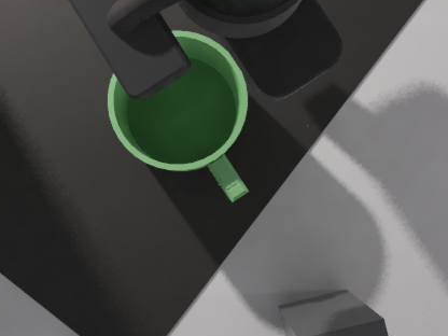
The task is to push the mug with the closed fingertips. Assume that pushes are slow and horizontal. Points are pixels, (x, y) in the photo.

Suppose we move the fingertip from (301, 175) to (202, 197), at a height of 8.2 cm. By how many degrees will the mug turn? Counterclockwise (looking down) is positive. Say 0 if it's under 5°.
-32
